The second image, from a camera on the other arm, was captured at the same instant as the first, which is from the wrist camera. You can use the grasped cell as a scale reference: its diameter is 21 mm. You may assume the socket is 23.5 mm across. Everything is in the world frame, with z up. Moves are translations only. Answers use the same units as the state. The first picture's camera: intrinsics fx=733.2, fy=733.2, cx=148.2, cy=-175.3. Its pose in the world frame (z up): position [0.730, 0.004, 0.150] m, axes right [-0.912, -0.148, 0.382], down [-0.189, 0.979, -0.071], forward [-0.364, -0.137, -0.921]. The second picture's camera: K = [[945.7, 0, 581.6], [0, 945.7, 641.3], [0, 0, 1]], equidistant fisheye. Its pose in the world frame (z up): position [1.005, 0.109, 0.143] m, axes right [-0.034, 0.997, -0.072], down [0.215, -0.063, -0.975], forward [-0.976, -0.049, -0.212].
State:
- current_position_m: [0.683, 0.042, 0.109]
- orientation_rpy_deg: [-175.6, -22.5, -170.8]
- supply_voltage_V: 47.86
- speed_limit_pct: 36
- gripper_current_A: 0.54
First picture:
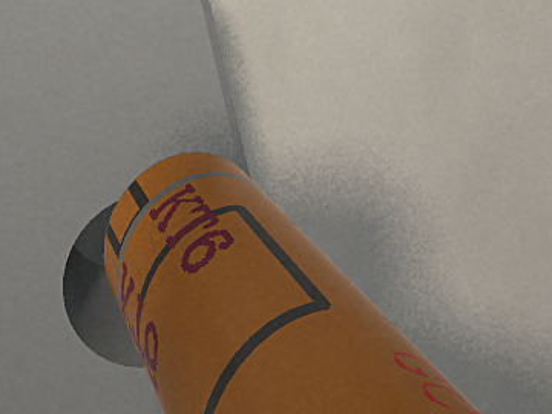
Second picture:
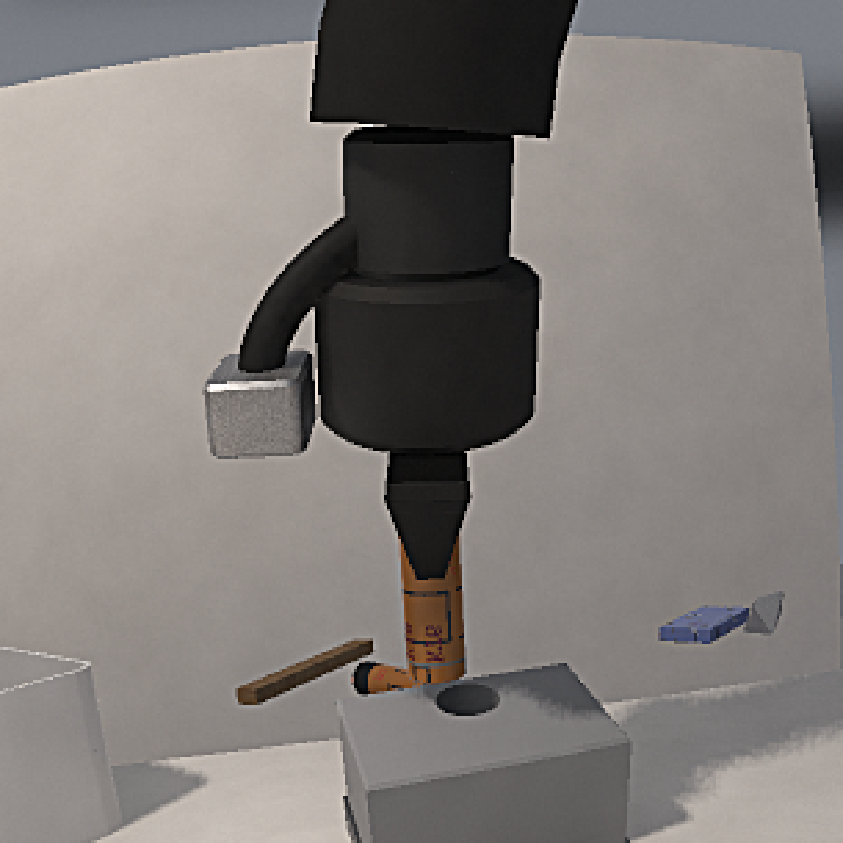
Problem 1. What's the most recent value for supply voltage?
47.86 V
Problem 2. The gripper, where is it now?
[0.683, 0.042, 0.109]
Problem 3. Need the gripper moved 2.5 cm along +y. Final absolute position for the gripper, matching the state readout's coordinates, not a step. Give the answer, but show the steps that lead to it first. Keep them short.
Now at [0.683, 0.042, 0.109]
Move by [0.000, 0.025, 0.000]
x: 0.683 + 0.000 = 0.683
y: 0.042 + 0.025 = 0.067
z: 0.109 + 0.000 = 0.109
Answer: [0.683, 0.067, 0.109]
